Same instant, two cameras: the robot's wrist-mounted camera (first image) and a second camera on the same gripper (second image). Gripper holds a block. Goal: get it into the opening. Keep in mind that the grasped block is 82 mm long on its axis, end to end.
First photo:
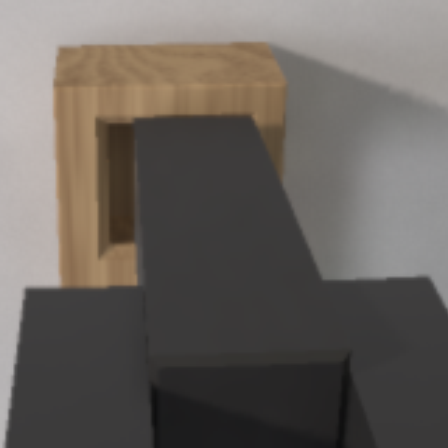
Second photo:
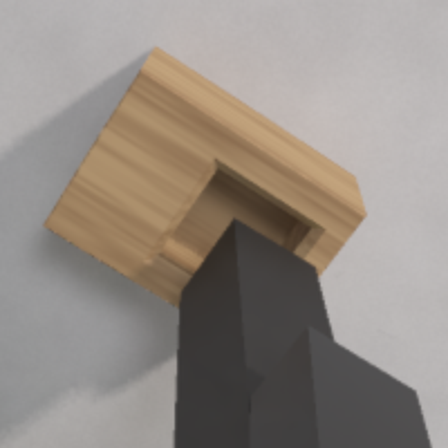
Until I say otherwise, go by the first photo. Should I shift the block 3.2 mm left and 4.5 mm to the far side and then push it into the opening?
No. Tilt the block's tail end 3.9° to the far side, pivoting on its tip. Then make that move, and slide it straight in.
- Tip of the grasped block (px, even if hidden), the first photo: (192, 171)
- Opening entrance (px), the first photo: (175, 188)
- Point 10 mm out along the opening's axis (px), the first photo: (179, 213)
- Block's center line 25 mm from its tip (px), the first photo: (204, 228)
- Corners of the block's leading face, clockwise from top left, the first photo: (139, 121), (246, 119), (244, 220), (139, 222)
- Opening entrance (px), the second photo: (233, 245)
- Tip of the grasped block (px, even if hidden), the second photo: (247, 277)
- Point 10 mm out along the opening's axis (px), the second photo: (232, 266)
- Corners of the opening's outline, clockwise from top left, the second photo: (217, 171), (312, 231), (249, 315), (156, 259)
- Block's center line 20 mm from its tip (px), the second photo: (252, 328)
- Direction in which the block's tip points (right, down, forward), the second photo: [-0.06, -0.39, 0.92]
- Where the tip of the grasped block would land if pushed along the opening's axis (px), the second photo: (247, 268)
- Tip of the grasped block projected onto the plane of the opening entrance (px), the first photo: (190, 160)
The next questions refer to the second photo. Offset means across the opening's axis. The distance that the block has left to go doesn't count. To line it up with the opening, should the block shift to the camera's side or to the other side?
the camera's side
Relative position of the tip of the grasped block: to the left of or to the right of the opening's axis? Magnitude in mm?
3.1 mm right
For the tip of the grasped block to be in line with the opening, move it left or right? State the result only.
Left
